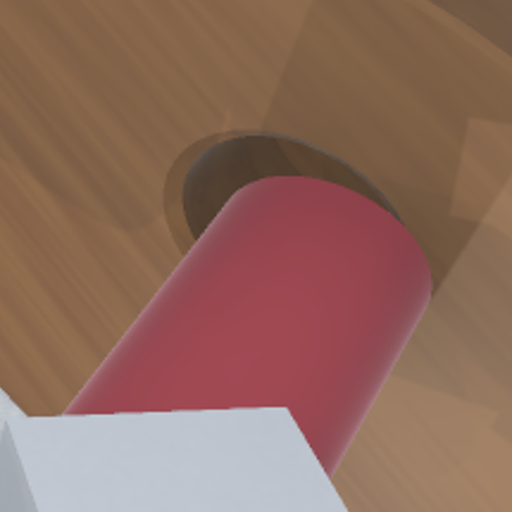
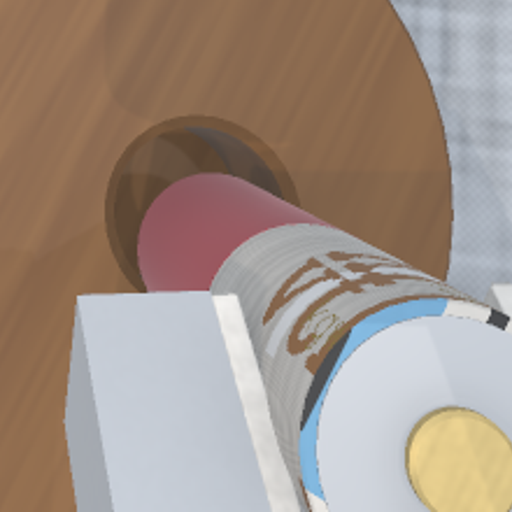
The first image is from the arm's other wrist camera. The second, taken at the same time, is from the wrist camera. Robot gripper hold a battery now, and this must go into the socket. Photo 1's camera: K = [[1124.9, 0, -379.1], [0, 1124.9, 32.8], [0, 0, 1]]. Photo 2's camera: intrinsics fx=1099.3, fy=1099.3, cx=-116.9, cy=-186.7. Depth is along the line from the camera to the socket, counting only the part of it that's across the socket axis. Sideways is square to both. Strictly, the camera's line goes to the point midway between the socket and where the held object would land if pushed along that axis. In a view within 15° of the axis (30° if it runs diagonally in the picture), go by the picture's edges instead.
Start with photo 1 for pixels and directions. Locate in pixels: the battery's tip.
x=321, y=254

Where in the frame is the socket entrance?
x=279, y=234

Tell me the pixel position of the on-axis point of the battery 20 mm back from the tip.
x=234, y=384

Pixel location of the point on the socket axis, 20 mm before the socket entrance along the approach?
x=181, y=345

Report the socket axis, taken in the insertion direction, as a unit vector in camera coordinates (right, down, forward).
[0.75, -0.41, 0.52]

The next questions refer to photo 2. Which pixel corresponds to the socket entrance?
x=203, y=216

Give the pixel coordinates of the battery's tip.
x=215, y=253

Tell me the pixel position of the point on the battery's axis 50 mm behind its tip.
x=367, y=385

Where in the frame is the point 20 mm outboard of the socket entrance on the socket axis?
x=253, y=236

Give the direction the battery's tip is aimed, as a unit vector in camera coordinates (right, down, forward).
[0.07, 0.20, 0.98]

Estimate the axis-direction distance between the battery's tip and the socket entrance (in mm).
0.8 mm

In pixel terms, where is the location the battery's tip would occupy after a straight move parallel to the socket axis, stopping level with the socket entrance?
x=213, y=252

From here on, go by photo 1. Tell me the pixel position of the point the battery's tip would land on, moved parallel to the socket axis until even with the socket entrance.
x=324, y=250

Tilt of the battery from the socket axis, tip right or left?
left

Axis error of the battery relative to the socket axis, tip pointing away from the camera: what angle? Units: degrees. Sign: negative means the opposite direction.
-2

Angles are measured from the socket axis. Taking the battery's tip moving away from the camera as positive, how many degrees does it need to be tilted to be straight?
2°

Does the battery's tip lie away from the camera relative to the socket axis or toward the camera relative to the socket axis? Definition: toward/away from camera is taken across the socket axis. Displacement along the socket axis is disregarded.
toward

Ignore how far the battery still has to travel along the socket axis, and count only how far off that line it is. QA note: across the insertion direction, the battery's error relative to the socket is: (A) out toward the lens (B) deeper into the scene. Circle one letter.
A

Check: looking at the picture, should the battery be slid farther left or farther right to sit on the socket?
Farther left
